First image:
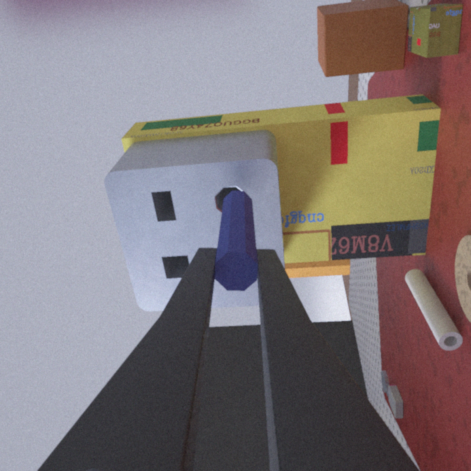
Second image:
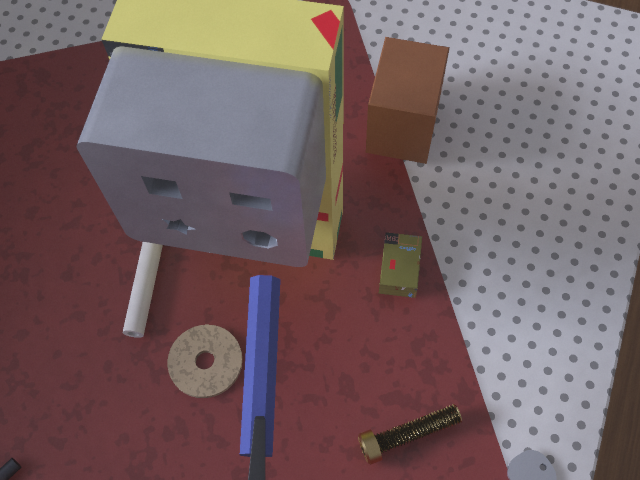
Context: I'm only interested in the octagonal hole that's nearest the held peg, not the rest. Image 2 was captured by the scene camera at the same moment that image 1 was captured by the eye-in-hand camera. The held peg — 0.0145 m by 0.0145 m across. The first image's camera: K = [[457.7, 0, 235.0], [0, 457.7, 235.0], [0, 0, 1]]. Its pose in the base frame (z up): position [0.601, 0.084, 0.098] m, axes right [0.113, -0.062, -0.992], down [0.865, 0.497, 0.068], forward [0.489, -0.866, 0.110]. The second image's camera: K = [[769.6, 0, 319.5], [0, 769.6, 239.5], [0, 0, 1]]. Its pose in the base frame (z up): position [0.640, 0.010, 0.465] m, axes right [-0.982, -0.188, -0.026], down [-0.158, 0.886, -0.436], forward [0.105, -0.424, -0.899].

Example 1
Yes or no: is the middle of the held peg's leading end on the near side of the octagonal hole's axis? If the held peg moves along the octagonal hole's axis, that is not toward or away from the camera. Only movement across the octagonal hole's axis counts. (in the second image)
no
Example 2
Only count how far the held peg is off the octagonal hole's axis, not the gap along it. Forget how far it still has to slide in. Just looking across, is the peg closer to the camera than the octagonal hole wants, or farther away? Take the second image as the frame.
farther away
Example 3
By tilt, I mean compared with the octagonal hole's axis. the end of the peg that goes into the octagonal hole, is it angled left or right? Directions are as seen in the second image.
left
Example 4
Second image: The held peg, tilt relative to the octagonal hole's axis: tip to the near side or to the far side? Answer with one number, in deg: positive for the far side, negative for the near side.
-2.2
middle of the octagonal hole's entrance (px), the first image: (231, 201)
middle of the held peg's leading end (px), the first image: (237, 204)
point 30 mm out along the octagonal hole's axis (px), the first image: (227, 227)
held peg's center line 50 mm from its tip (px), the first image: (237, 238)
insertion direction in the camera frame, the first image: [0.06, -0.50, 0.87]
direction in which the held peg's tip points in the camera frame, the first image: [0.01, -0.34, 0.94]
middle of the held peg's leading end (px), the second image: (265, 280)
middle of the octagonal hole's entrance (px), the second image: (259, 239)
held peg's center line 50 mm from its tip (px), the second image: (259, 383)
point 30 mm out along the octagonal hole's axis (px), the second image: (245, 295)
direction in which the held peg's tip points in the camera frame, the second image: [0.02, -0.93, 0.37]
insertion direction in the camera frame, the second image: [0.19, -0.89, 0.42]
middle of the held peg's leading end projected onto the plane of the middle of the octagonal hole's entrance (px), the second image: (273, 246)
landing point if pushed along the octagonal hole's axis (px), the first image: (239, 189)
